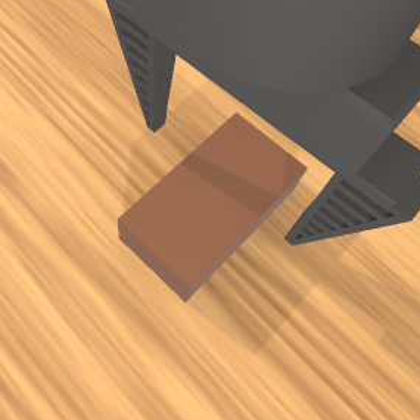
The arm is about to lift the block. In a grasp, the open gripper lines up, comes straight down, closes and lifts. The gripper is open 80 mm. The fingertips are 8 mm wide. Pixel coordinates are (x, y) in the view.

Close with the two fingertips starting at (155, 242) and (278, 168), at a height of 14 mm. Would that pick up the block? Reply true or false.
false
